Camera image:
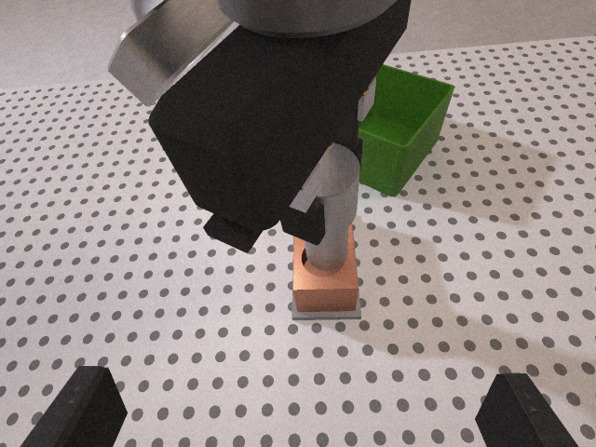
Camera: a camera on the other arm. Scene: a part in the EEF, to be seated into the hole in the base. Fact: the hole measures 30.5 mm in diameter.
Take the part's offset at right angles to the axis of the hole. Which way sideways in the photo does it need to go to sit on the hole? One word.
left
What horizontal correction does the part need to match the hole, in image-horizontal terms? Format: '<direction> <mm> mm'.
left 3 mm
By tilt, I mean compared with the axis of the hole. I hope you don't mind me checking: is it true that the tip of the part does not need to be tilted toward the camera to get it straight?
No
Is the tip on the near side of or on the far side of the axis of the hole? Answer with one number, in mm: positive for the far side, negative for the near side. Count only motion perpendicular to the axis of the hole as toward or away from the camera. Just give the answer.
1
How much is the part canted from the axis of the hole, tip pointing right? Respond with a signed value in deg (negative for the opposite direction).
1
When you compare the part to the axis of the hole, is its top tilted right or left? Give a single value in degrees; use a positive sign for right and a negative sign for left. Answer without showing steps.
-1
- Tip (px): (326, 252)
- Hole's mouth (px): (322, 257)
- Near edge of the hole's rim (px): (323, 276)
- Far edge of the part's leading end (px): (326, 234)
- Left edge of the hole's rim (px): (301, 258)
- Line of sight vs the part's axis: 29 degrees
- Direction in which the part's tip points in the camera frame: [0.10, 0.55, 0.83]
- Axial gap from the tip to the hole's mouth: 5 mm
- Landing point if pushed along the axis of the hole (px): (327, 255)
